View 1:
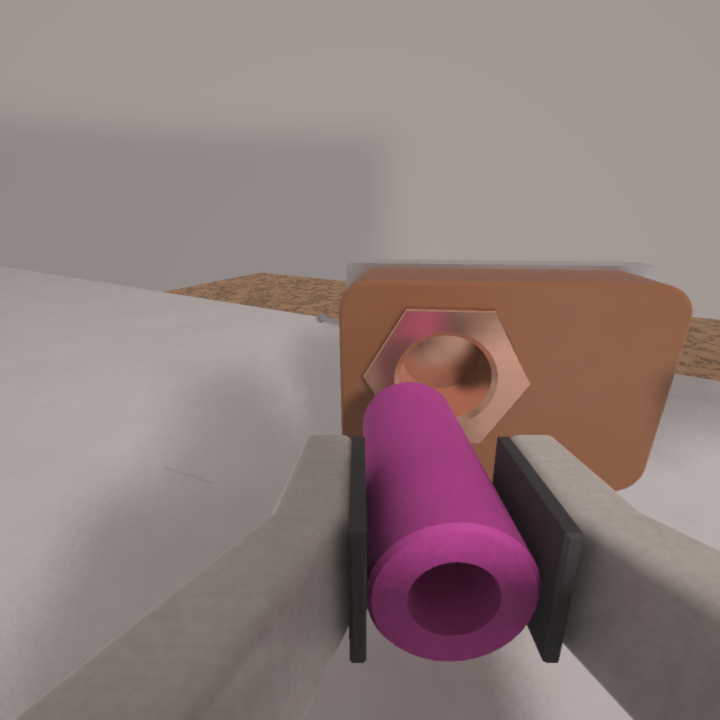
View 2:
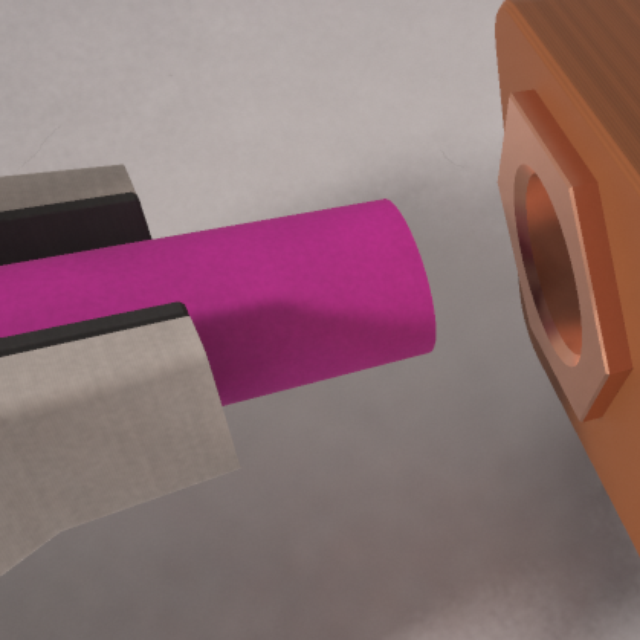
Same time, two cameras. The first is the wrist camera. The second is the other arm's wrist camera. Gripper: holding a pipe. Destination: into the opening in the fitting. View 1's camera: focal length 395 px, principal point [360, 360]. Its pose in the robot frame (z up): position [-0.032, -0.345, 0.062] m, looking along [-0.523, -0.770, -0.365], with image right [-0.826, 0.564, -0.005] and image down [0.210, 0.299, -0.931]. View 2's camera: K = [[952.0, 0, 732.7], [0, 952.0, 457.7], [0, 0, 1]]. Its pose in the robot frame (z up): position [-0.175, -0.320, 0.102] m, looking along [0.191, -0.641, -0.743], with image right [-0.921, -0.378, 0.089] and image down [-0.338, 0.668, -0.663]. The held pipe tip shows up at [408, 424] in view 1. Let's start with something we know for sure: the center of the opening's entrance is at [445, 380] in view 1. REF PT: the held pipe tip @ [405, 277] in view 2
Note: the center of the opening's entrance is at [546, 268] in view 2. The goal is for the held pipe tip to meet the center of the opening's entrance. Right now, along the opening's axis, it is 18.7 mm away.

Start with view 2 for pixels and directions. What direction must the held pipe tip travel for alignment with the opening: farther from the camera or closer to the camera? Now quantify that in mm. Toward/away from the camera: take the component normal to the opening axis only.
Closer, 11.1 mm
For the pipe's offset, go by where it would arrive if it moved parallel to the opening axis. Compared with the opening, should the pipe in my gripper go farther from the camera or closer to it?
It should go closer to the camera.
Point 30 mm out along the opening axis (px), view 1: [455, 435]
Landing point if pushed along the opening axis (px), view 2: [525, 252]
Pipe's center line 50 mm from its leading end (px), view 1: [450, 584]
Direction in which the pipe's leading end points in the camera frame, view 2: [0.82, -0.31, 0.48]
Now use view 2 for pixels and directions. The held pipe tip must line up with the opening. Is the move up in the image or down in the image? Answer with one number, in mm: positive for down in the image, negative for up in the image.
2.9
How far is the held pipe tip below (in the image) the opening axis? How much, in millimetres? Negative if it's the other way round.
-2.9
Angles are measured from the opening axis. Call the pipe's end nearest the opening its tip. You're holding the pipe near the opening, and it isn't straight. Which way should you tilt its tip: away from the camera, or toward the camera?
toward
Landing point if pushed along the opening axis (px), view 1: [408, 392]
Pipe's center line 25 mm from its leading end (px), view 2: [227, 316]
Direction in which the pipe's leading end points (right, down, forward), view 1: [0.00, -0.29, 0.96]
